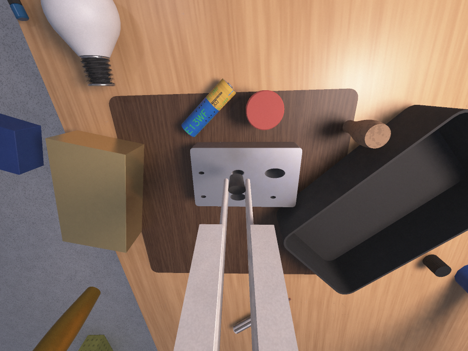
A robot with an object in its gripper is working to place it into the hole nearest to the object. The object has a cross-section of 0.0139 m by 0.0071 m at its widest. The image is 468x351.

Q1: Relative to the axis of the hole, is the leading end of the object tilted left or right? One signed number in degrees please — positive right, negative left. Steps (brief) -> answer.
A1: Leading end at [236, 176]
50 mm back along its center line: [236, 188]
If it were straight, that would be at [234, 201]
The difference has a component of 1.4 px right
At about 1.24 px/mm, that's 1.4 / 1.24 = 1.1 mm
Its tail end leans asin(1.1 / 50) = 1° that way, so its leading end points left
=> -1
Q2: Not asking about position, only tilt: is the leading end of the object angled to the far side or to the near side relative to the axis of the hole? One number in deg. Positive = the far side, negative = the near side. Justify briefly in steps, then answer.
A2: If it were straight, the object would be seen about 24° from end-on
It's seen about 11° from end-on
Its tail end leans 24 - 11 = 13° to the near side, so its leading end points to the far side
=> 13
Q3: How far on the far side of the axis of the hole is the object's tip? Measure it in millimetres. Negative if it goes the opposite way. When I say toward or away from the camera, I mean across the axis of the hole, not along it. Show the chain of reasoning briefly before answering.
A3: Leading end at [236, 176], hole at [237, 173]
Gap along the axis ≈ 29.4 mm
Pushed straight in, it lands at [237, 166]
Its miss has a component of 6.2 px to the near side
Scale that way ≈ 0.79 px/mm
Offset = 6.2 / 0.79 = 7.8 mm
=> -7.8
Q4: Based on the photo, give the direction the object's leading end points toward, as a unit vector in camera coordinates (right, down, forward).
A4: [0.00, -0.18, 0.98]
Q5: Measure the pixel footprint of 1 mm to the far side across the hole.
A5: 0.8
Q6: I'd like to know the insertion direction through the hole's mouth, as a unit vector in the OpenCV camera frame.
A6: [0.04, -0.39, 0.92]
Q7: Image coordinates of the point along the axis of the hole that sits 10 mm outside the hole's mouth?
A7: [237, 176]
